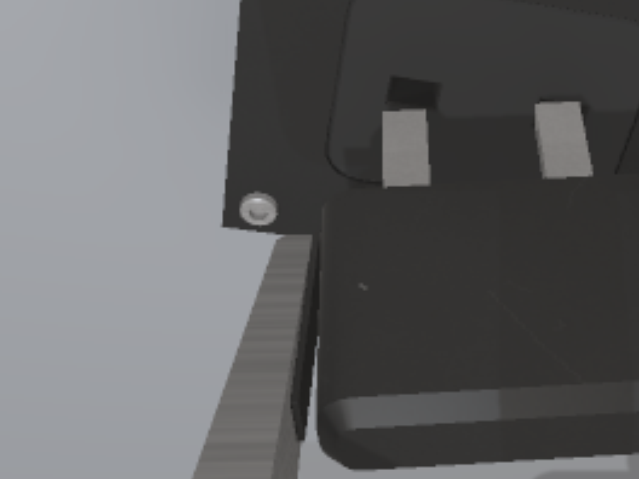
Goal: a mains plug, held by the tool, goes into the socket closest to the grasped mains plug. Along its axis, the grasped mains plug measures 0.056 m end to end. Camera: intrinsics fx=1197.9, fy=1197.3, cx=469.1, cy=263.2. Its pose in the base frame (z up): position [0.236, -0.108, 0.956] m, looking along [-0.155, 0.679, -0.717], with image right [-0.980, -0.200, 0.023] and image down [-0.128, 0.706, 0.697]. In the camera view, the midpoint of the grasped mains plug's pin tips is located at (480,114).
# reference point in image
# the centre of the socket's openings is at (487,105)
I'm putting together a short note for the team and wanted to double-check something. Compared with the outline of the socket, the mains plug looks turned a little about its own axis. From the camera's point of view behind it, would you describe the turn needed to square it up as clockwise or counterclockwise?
Clockwise
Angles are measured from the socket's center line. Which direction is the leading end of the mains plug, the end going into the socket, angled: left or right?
left
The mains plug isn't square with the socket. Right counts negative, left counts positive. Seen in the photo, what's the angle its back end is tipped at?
-2°
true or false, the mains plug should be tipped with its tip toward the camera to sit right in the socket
false
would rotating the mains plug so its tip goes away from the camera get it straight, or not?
yes
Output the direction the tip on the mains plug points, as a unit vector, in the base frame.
[0.05, -0.05, -1.00]
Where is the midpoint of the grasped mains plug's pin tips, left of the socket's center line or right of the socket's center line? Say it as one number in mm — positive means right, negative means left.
-1
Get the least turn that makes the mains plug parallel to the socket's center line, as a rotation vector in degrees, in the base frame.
[3, 3, 0]
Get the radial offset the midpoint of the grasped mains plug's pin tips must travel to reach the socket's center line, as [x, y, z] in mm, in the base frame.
[-1.2, 0.0, 0.0]
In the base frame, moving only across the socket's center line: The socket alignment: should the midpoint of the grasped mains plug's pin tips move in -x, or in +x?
-x
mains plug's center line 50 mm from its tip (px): (509,394)
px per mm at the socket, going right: 6.8
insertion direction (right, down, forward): [-0.02, -0.70, 0.72]
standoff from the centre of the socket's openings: 3 mm
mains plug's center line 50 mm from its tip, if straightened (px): (493,379)
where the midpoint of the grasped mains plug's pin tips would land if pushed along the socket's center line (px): (480,104)
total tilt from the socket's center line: 4°
